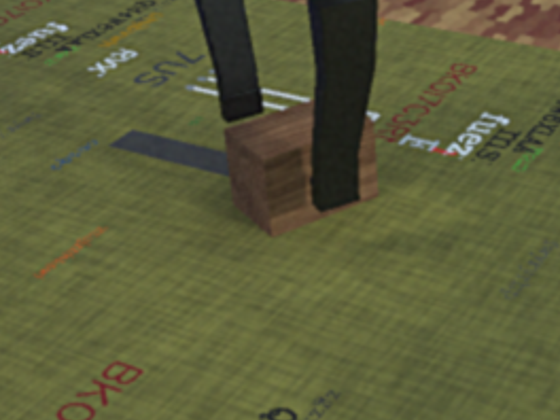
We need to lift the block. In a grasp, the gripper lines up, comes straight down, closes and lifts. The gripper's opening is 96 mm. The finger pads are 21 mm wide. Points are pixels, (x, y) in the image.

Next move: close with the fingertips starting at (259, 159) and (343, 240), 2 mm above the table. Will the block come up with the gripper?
Yes.
